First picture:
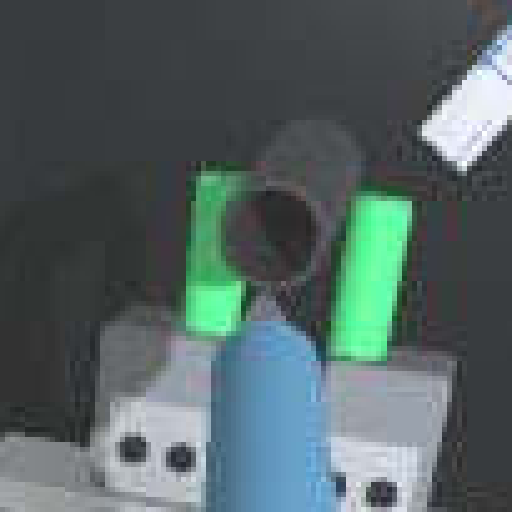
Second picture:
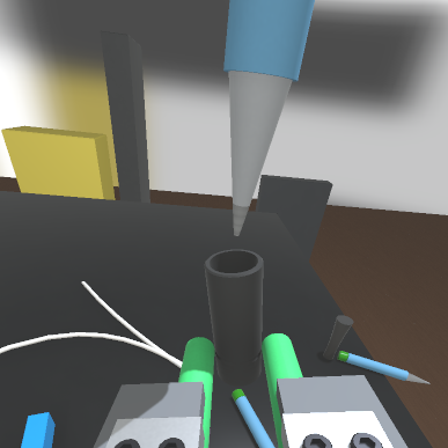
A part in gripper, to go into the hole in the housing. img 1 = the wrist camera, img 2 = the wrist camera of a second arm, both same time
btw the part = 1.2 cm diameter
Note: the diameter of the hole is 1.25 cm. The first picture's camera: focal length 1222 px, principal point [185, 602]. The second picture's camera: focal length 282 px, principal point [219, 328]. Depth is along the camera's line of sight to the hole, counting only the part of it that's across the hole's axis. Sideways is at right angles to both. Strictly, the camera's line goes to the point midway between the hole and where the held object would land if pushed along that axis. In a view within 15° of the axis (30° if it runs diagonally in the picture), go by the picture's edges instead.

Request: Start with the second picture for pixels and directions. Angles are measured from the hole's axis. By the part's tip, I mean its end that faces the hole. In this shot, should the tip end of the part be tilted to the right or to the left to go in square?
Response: It should be tilted to the right.
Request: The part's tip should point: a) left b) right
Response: b
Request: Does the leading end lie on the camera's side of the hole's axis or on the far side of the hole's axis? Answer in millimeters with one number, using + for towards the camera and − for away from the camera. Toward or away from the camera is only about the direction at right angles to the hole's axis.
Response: +5.0
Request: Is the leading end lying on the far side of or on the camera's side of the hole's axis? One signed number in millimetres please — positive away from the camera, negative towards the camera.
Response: -5.0
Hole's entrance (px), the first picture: [272, 236]
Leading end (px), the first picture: [263, 294]
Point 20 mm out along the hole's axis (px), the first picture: [243, 282]
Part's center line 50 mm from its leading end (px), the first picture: [268, 469]
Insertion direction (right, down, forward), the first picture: [0.23, -0.52, 0.82]
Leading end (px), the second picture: [236, 234]
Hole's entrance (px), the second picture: [233, 261]
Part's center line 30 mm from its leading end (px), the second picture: [265, 42]
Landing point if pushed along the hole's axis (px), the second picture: [237, 270]
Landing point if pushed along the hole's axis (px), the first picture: [274, 274]
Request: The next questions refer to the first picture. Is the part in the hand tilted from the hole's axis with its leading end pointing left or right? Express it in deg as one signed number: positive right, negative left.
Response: -9.8
